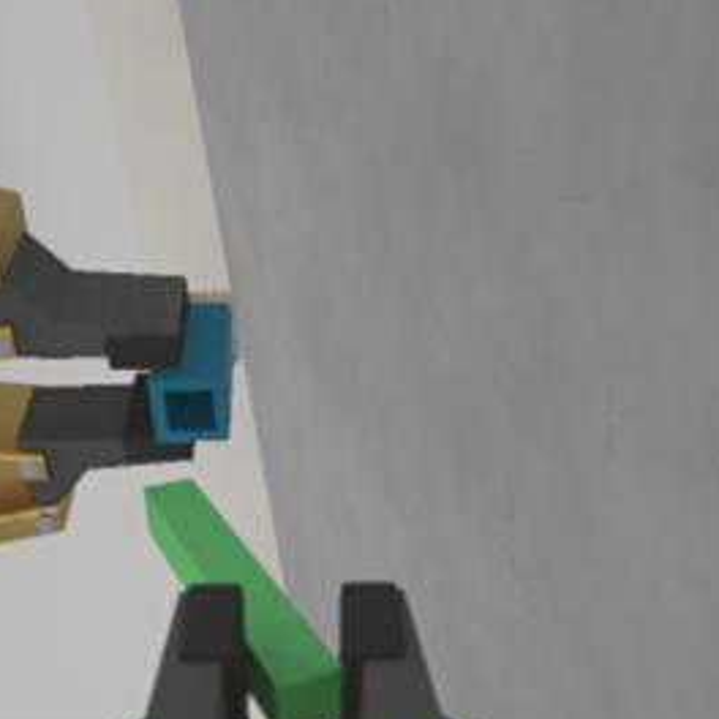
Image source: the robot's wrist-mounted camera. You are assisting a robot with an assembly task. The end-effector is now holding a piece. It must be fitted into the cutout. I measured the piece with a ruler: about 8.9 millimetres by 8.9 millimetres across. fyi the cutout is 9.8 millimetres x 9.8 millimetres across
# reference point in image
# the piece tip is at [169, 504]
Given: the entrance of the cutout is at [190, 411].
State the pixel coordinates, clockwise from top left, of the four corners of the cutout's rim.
[162, 391], [212, 389], [216, 430], [168, 432]

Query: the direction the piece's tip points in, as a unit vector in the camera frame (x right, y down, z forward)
[-0.37, -0.44, 0.82]

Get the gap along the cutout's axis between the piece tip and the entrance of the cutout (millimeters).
28.9 mm

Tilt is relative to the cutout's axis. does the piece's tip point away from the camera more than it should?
yes

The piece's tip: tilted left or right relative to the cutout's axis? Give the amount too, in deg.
left, 17°

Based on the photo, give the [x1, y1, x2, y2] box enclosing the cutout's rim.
[162, 389, 216, 432]

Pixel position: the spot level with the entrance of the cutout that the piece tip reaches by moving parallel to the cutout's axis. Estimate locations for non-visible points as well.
[179, 411]
